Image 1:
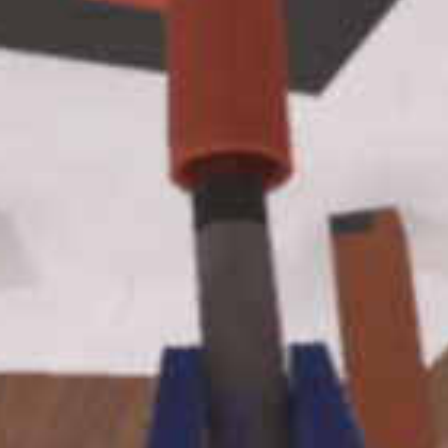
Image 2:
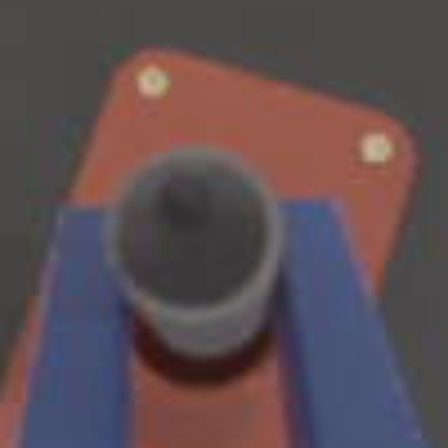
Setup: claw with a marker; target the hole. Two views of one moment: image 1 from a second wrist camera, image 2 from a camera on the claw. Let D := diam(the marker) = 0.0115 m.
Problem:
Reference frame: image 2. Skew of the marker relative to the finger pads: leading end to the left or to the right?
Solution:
right
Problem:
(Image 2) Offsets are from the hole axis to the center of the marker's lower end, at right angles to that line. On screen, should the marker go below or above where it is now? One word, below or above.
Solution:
below
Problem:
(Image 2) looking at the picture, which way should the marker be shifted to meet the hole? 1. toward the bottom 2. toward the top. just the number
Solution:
1
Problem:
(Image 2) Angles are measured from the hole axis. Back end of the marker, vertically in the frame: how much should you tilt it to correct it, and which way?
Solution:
6°, up
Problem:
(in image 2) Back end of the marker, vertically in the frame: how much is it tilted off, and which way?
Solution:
6°, down
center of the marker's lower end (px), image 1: (227, 188)
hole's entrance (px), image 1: (230, 175)
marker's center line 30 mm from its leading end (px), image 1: (245, 379)
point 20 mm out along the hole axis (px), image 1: (236, 302)
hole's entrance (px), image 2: (200, 311)
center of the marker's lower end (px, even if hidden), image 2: (206, 299)
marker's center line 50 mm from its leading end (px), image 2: (197, 254)
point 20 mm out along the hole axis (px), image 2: (204, 274)
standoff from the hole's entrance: 0.0018 m
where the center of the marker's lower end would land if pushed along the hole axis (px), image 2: (206, 302)
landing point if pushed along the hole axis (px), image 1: (227, 178)
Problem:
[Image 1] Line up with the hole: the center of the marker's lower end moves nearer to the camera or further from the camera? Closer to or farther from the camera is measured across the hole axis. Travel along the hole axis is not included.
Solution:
nearer
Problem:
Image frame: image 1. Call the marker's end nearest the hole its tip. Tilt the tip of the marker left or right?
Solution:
Right
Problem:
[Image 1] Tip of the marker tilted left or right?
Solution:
Left
